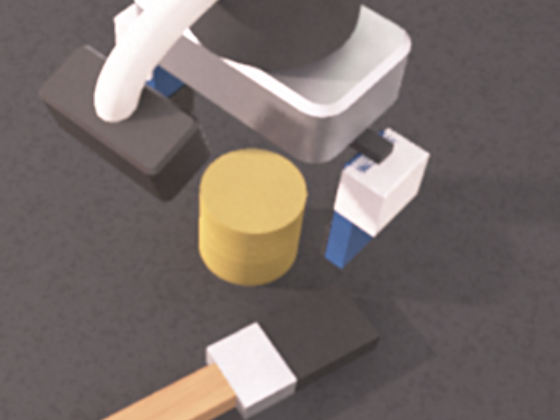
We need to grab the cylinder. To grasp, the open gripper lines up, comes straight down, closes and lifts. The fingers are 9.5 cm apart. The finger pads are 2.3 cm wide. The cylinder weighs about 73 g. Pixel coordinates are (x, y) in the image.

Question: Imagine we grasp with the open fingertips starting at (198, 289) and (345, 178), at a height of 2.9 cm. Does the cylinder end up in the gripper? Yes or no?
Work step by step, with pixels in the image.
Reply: Way in: clear.
The fingers overlap it by 1.6 cm from their tips.
Width at the pads: 4.6 cm
Once gripped, the pads press on it about 10° from head-on.
Weight: about 73 g
Center of mass: (250, 217), 1.6 cm horizontally from the middle of where it's gripped
The pads can hold that.
Answer: Yes
